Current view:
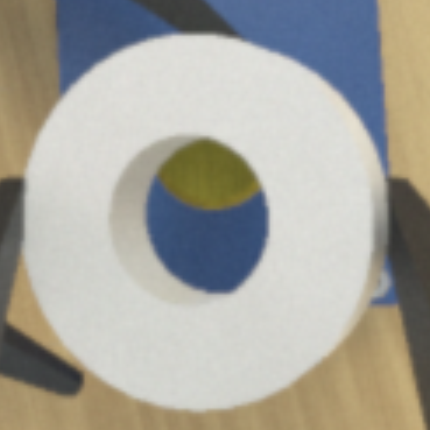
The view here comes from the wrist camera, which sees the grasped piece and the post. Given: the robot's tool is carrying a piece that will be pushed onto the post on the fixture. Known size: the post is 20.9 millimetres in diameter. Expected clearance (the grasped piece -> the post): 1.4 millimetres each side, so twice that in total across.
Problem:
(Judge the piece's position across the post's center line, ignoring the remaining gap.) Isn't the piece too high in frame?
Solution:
No

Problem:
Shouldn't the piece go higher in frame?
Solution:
Yes

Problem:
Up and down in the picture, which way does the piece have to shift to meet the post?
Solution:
Up

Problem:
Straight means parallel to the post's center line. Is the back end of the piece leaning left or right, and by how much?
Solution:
Left, 18°

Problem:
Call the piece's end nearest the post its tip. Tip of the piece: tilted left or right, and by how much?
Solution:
Right by 18°
